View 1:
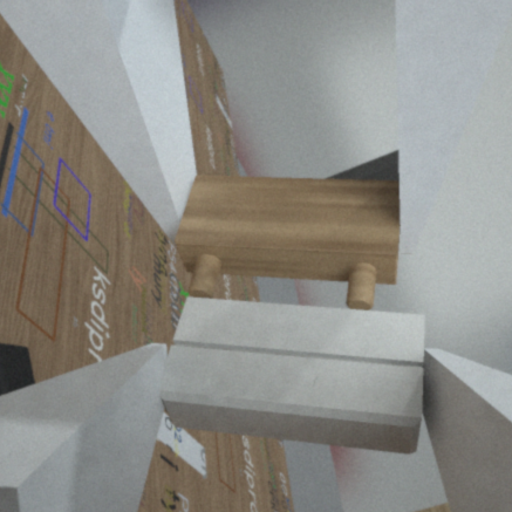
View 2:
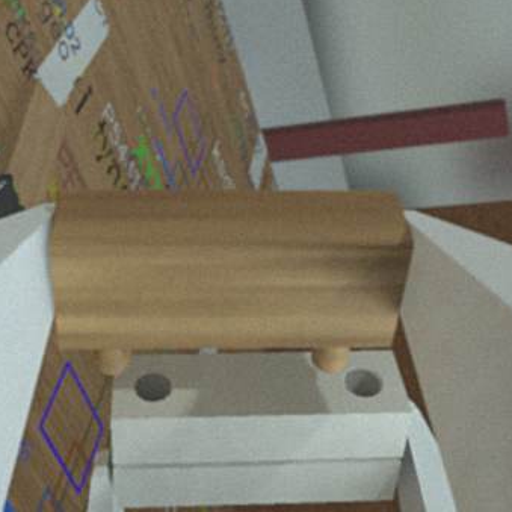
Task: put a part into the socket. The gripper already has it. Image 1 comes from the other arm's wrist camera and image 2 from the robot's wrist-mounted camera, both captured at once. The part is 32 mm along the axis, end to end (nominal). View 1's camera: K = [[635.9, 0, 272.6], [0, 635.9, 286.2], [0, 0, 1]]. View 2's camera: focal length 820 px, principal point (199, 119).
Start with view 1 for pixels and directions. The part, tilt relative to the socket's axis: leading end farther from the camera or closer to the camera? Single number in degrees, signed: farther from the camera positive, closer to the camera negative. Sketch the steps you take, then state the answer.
Leading end at (277, 300)
30 mm back along its center line: (297, 199)
If it were straight, that would be at (297, 206)
The difference has a component of 6.8 px closer to the camera
At about 2.95 px/mm, that's 6.8 / 2.95 = 2.3 mm
Its tail end leans asin(2.3 / 30) = 4° that way, so its leading end points farther from the camera
So: +4

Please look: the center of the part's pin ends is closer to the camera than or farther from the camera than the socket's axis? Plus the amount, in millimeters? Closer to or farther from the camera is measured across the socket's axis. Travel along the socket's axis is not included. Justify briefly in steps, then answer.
View 1: leading end at (277, 300), socket at (303, 325)
View 2: leading end at (221, 361), socket at (258, 383)
Let g be the gap along the axis, d the offset away from view 1's camera, and s the offset to the right in view 1
s ≈ -6.5 mm
In view 1 it looks 4.2 mm out along the axis: 0.81 g - 0.58 d - 0.02 s = 4.2
In view 2 it looks 2.6 mm out along the axis: 0.67 g + 0.69 d + 0.27 s = 2.6
Solving: g = 5.6 mm, d = 0.8 mm
So: farther, 0.8 mm

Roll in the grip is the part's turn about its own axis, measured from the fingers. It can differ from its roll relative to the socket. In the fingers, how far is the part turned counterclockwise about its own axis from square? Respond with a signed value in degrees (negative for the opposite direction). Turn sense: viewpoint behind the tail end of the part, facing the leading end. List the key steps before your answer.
Across its leading end, its midline runs from (188, 294) to (372, 307)
Square in the fingers, that would run from (189, 297) to (372, 304)
So it's rolled about 3° counterclockwise
So: +3

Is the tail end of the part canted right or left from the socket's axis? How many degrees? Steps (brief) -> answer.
Leading end at (277, 300)
30 mm back along its center line: (297, 199)
If it were straight, that would be at (297, 206)
The difference has a component of 1.8 px left
At about 4.05 px/mm, that's 1.8 / 4.05 = 0.4 mm
Its tail end leans asin(0.4 / 30) = 1° that way, so its leading end points right
So: left, 1 degree

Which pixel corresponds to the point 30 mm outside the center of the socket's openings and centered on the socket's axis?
(321, 225)

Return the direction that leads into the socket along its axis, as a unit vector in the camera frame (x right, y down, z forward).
[-0.17, 0.77, -0.62]

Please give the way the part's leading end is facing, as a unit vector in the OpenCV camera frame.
[-0.16, 0.81, -0.56]

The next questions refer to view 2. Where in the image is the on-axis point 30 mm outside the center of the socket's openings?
(270, 243)

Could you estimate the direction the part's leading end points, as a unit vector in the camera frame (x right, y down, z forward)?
[-0.03, 0.82, 0.57]

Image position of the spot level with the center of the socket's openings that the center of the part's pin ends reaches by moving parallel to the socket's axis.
(219, 385)

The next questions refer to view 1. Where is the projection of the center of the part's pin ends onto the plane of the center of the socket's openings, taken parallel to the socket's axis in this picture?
(273, 321)

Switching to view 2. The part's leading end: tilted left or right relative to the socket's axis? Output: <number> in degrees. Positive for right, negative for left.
-1

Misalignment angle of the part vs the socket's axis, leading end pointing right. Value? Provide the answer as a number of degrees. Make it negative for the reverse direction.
-1
